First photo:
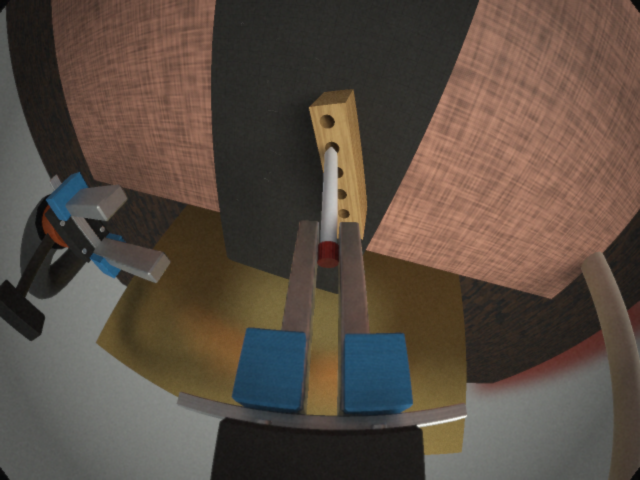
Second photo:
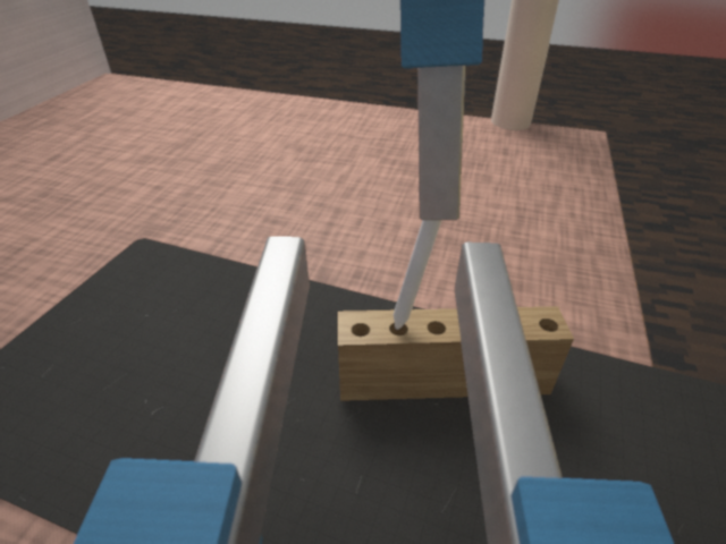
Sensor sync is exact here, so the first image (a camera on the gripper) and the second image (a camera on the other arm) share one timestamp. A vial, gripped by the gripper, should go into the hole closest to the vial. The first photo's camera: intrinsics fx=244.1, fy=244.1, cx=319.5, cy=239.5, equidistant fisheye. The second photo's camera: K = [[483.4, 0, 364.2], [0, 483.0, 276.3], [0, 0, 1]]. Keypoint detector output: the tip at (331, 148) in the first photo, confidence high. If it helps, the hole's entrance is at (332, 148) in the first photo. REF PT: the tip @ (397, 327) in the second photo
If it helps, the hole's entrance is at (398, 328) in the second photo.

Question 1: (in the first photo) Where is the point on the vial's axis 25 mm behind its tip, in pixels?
(330, 168)
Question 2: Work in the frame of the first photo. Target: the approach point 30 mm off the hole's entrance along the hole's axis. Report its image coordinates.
(324, 166)
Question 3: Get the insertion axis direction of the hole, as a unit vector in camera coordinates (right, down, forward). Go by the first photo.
[0.22, -0.72, 0.66]
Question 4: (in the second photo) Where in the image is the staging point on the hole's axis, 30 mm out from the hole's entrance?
(401, 291)
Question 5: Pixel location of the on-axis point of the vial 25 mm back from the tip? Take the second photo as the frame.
(408, 294)
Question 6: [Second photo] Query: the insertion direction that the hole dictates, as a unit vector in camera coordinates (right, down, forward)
[-0.01, 0.76, 0.65]
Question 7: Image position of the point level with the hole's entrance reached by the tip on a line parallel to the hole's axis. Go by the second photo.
(397, 329)
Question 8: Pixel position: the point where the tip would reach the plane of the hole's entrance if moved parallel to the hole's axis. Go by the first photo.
(331, 147)
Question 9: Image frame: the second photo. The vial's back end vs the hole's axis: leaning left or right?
right
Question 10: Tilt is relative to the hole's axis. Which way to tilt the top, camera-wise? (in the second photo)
Toward the camera.
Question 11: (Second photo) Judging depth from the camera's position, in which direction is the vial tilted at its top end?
Away from the camera's position
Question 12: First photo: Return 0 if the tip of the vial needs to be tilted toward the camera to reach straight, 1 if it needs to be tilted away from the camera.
1
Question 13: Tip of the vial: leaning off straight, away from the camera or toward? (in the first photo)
Toward
